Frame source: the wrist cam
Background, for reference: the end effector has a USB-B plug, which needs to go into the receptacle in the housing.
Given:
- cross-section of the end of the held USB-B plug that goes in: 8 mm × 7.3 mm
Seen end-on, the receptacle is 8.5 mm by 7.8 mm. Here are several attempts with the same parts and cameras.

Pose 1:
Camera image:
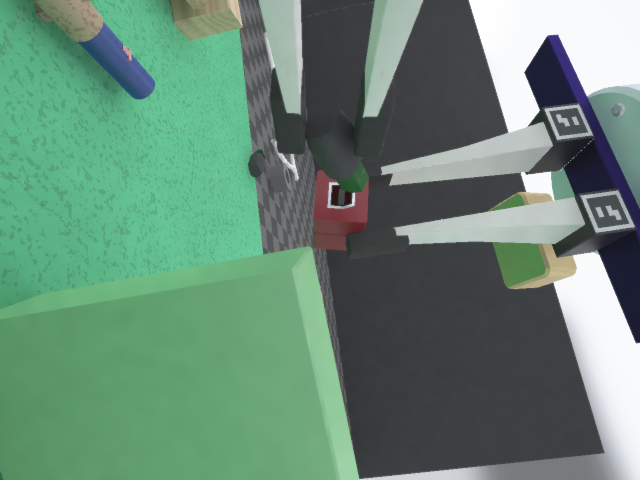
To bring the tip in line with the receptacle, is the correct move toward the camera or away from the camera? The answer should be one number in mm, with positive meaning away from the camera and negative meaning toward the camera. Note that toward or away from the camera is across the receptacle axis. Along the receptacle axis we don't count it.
1.3
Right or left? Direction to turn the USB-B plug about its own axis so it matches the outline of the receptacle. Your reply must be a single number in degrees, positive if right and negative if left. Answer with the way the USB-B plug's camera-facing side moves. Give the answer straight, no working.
23
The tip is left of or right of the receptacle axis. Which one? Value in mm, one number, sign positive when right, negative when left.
4.4
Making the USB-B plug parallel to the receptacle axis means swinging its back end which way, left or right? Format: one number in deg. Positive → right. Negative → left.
24
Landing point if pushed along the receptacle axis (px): (353, 200)
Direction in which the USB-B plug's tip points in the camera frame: [0.36, 0.43, 0.83]
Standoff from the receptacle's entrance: 13.7 mm

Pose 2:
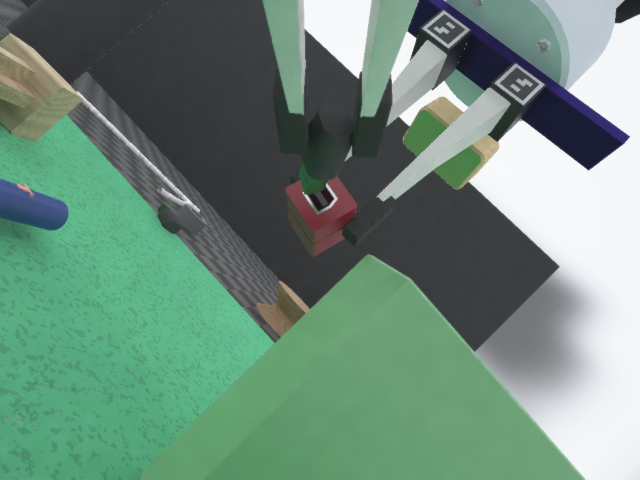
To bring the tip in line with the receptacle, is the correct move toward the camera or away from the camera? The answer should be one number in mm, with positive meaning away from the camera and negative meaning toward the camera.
1.0
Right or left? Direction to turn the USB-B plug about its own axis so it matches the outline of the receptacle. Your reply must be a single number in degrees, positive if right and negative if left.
17
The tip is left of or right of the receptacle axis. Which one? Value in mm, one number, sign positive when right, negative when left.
-3.6
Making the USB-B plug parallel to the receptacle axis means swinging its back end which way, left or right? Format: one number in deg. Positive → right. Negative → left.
-11
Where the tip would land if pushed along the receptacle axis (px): (311, 199)
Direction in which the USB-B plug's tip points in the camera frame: [-0.25, 0.44, 0.86]
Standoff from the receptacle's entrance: 12.4 mm

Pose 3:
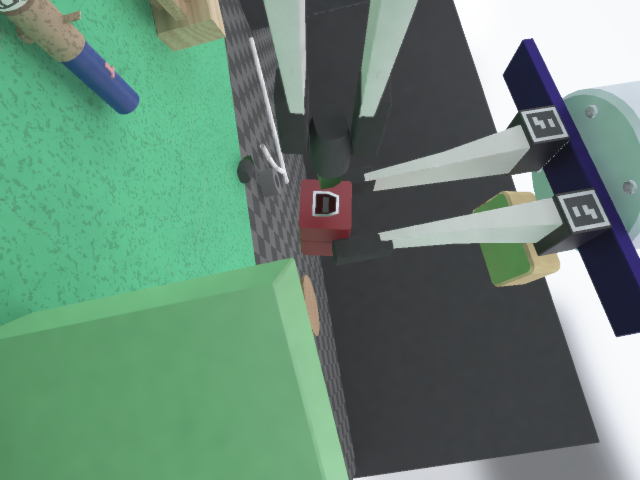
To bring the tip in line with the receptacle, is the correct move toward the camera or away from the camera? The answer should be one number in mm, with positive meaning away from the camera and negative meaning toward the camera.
-2.1
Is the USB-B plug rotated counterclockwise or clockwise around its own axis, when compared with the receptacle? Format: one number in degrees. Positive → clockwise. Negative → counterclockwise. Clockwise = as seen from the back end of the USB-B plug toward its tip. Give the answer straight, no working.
-15
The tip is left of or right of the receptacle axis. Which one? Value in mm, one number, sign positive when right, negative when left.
0.4
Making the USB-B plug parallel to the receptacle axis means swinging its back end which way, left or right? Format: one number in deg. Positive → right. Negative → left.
1
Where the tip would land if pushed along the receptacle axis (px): (327, 199)
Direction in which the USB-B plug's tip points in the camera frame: [-0.01, 0.34, 0.94]
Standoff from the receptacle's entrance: 16.2 mm

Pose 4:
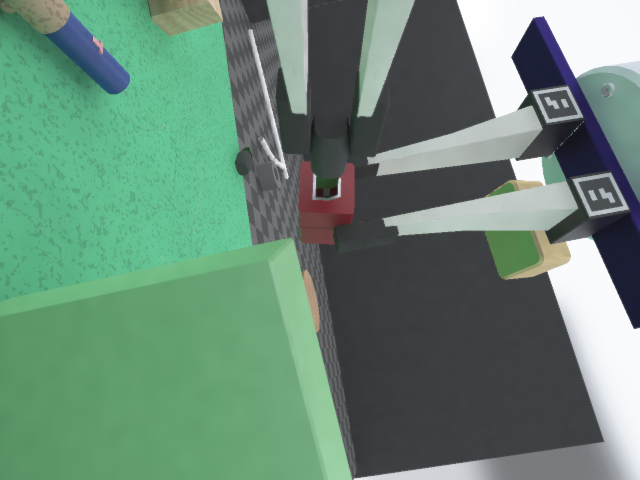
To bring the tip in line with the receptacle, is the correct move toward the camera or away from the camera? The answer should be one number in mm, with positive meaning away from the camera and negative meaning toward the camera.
0.0
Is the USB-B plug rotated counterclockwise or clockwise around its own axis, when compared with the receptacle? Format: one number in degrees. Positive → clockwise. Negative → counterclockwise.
0
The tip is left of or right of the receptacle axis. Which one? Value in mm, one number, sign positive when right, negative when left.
0.0
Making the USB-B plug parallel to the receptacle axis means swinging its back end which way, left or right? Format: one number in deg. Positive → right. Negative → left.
0
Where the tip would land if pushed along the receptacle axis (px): (326, 187)
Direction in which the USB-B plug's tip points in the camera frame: [-0.03, 0.35, 0.94]
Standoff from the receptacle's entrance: 6.0 mm

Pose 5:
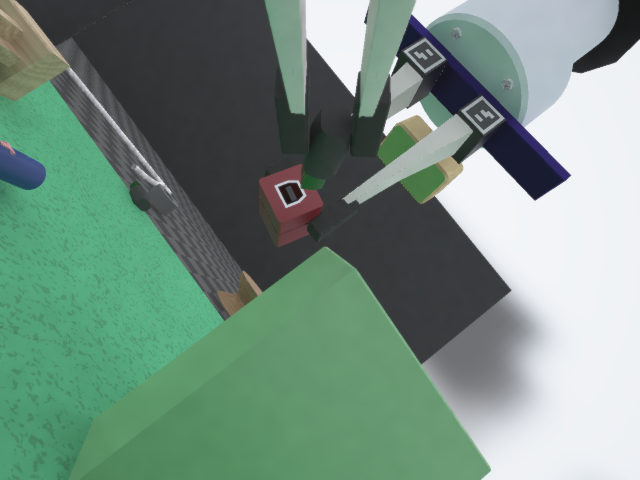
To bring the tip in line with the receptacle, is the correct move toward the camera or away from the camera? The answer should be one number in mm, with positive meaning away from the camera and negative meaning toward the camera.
5.3
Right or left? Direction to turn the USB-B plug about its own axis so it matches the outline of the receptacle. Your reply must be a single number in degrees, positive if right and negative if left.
29
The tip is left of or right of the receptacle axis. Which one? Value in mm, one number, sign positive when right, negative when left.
6.2
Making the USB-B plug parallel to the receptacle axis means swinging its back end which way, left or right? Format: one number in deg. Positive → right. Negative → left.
-5
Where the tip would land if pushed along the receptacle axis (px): (304, 207)
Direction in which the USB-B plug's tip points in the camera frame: [-0.26, 0.38, 0.89]
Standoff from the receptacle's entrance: 23.7 mm

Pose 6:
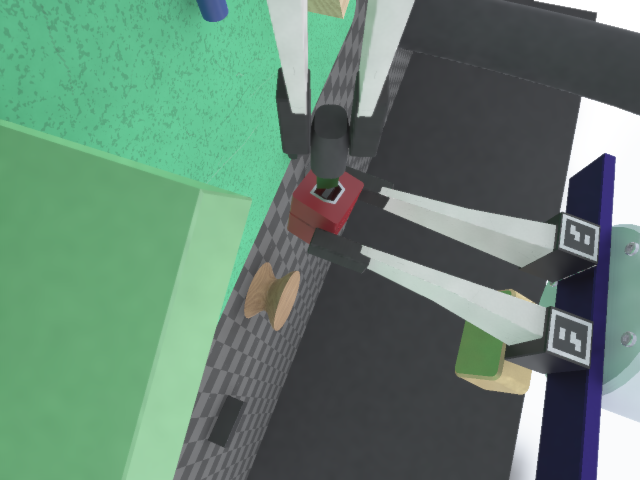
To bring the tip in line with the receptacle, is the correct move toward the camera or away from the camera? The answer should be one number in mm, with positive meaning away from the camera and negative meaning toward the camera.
1.0
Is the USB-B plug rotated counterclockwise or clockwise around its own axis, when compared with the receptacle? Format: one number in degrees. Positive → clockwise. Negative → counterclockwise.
-30
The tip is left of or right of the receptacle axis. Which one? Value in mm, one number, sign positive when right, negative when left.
-1.7
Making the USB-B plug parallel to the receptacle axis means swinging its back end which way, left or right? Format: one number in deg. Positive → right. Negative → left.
7
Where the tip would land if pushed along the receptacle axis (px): (323, 190)
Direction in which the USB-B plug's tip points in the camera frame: [-0.03, 0.35, 0.94]
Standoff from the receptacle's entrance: 8.7 mm

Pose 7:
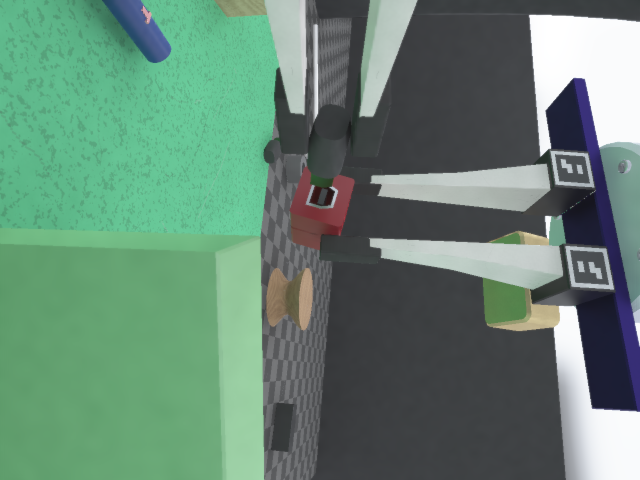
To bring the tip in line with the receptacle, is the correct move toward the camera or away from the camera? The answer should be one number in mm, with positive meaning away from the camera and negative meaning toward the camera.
-1.5
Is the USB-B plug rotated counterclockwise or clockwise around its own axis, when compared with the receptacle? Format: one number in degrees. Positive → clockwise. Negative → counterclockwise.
-2
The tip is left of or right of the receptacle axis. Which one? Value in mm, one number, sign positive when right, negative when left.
-0.5
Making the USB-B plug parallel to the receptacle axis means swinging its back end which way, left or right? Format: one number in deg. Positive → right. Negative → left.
-2
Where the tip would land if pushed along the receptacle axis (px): (321, 191)
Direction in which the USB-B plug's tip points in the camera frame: [-0.09, 0.33, 0.94]
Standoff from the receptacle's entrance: 10.9 mm

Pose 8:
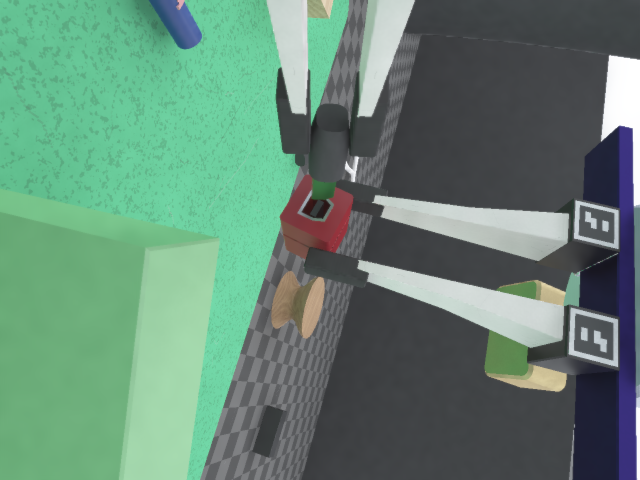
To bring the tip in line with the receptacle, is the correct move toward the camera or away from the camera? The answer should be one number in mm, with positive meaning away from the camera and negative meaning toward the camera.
-3.0
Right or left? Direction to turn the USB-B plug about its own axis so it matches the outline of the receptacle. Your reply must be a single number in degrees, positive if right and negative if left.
-27
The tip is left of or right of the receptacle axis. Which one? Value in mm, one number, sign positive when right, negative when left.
1.7
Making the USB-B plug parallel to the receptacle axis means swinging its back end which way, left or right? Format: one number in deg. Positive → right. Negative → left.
-4
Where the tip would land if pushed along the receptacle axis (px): (322, 199)
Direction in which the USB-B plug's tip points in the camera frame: [-0.10, 0.53, 0.84]
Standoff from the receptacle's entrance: 6.7 mm
